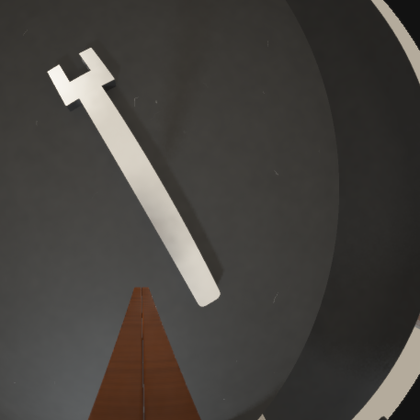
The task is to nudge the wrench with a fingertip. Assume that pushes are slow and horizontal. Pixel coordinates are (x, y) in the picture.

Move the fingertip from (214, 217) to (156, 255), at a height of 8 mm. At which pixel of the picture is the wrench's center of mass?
(129, 157)

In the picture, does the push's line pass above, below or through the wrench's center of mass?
Below it

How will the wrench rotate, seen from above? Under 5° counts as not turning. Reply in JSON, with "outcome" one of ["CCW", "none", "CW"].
{"outcome": "CW"}
